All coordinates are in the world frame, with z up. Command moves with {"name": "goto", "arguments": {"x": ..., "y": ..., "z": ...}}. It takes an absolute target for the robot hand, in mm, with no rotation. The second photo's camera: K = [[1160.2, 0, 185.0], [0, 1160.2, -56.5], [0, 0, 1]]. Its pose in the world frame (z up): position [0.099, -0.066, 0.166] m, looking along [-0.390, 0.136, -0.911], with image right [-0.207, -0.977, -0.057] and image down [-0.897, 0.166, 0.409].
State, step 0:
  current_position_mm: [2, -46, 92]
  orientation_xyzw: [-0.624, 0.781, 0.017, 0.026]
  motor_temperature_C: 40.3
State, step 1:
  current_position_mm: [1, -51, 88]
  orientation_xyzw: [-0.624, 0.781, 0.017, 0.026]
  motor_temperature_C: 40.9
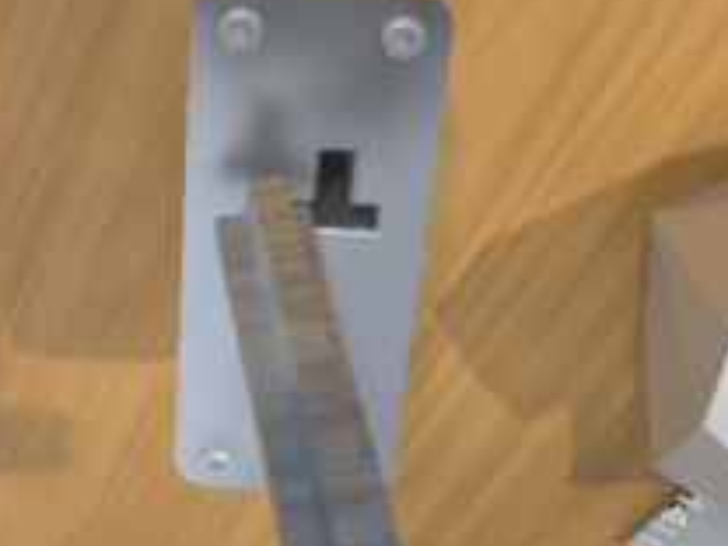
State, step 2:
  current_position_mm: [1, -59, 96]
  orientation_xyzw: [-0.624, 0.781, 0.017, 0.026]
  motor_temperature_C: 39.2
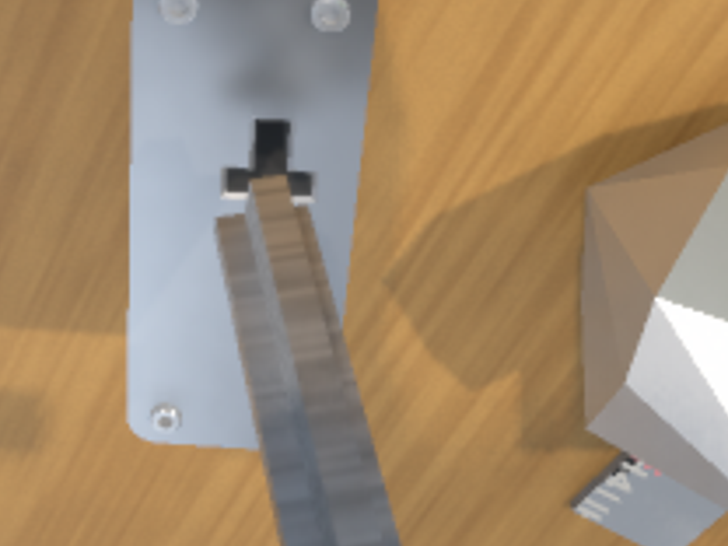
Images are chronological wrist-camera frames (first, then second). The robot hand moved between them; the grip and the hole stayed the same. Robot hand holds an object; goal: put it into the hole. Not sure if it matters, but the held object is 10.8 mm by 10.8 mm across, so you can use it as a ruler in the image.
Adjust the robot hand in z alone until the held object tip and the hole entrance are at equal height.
{"name": "goto", "arguments": {"x": 1, "y": -59, "z": 81}}
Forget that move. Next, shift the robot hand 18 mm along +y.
{"name": "goto", "arguments": {"x": 1, "y": -41, "z": 96}}
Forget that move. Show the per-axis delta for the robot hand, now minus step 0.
[-1, -13, 4]
